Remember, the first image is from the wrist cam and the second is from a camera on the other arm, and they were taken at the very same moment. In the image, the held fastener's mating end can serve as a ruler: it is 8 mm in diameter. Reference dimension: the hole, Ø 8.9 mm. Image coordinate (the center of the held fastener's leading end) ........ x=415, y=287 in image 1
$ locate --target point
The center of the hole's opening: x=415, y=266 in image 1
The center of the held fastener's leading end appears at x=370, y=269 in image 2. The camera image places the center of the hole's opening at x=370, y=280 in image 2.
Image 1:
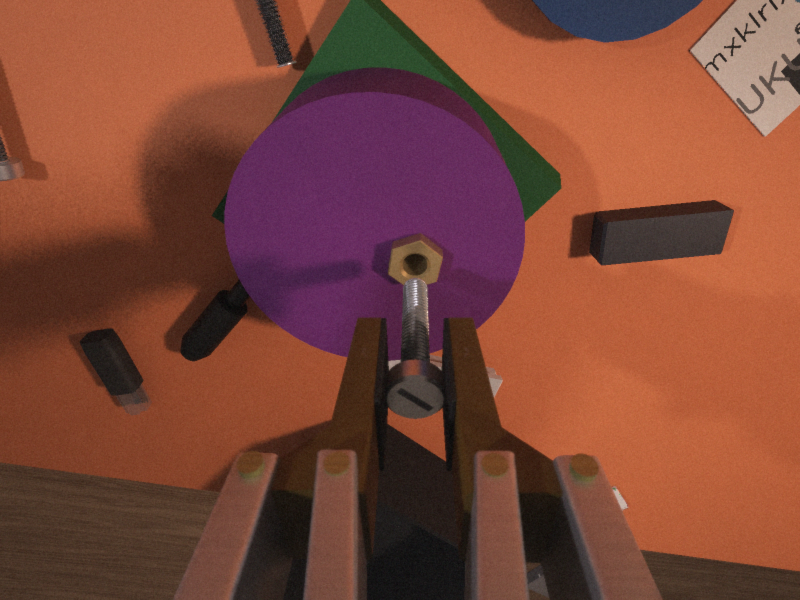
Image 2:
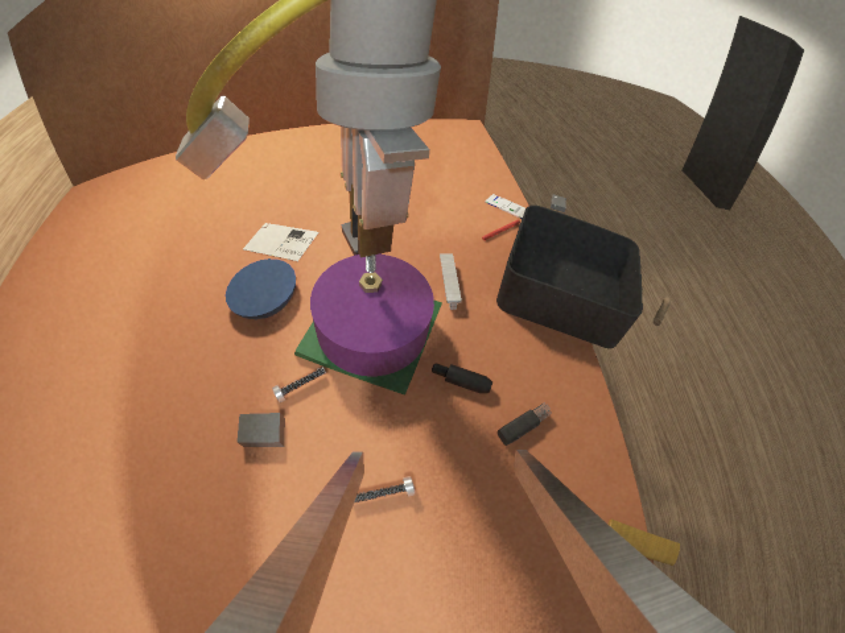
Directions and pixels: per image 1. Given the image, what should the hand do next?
It's lined up and straight, so slide it straight in.
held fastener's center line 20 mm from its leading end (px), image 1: x=415, y=325
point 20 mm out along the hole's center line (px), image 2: x=370, y=264
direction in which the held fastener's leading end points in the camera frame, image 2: [-0.12, 0.57, 0.81]
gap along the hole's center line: 14 mm
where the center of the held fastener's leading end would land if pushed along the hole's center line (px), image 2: x=370, y=280
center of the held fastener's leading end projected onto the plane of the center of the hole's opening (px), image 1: x=415, y=266
